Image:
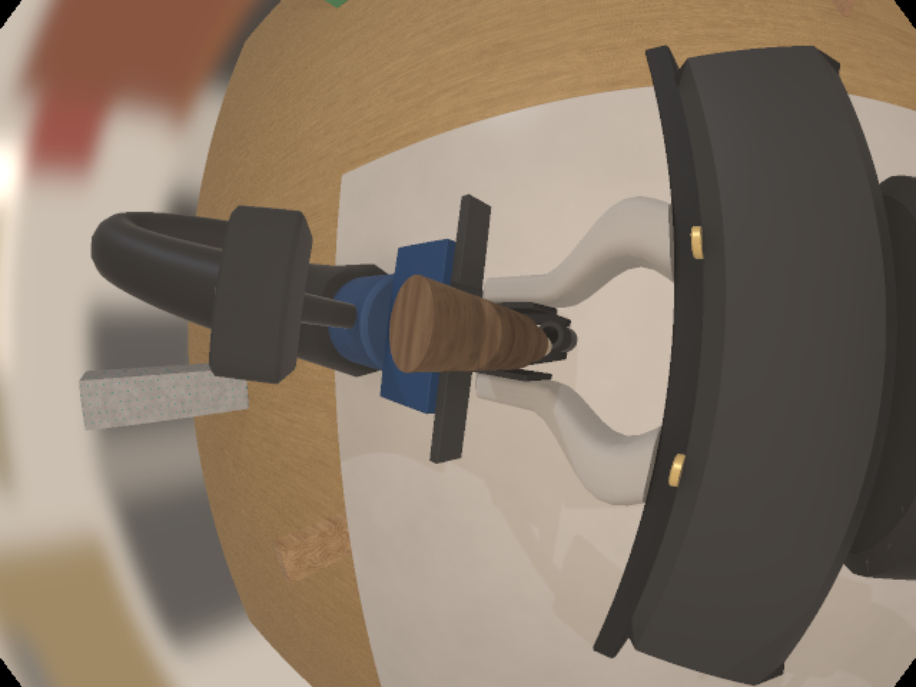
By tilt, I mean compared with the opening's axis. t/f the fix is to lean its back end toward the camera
false

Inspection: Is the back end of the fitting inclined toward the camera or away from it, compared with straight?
The back end is inclined 2° toward the camera.

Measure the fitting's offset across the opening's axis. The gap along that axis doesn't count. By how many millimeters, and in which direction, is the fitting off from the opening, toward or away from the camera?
2 mm toward the camera

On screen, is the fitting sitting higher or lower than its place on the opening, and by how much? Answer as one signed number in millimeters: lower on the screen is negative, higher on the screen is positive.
-4 mm
